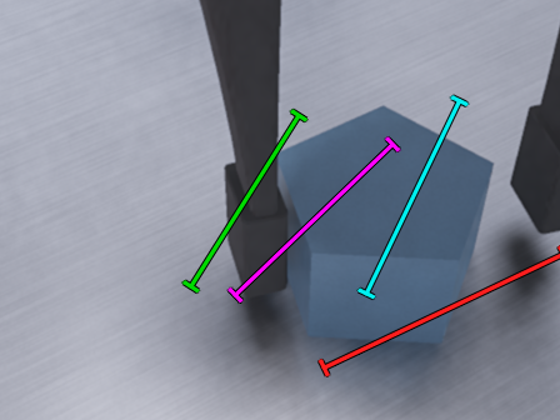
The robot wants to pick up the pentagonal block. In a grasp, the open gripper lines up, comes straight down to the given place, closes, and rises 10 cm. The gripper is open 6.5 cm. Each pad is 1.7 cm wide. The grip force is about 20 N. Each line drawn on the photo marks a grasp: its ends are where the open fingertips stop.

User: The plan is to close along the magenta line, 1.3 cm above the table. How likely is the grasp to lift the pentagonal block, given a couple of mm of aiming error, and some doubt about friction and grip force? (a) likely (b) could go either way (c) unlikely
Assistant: a
